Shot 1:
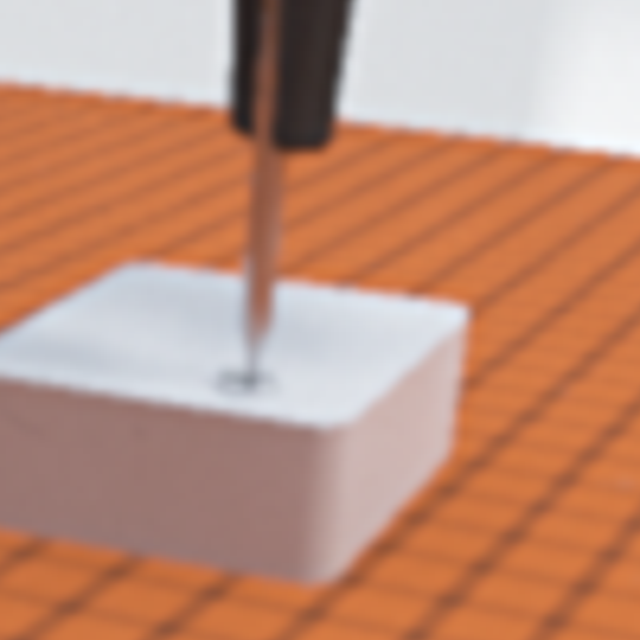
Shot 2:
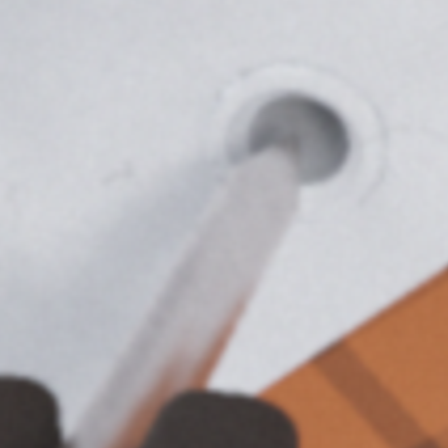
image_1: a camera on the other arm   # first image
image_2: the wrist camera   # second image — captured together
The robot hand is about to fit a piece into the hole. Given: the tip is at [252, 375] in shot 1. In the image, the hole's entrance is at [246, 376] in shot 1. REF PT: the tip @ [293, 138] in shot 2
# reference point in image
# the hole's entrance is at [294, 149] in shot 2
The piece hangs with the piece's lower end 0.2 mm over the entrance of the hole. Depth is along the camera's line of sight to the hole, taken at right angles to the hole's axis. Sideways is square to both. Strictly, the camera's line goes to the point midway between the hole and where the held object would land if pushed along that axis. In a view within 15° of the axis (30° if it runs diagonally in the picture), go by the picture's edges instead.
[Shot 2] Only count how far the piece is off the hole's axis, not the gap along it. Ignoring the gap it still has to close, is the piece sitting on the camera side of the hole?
Yes
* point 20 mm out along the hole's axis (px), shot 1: [259, 231]
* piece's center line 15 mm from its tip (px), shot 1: [261, 267]
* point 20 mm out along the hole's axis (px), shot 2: [192, 331]
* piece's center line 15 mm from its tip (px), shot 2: [220, 269]
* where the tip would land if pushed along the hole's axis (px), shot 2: [294, 137]
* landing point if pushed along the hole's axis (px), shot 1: [252, 376]
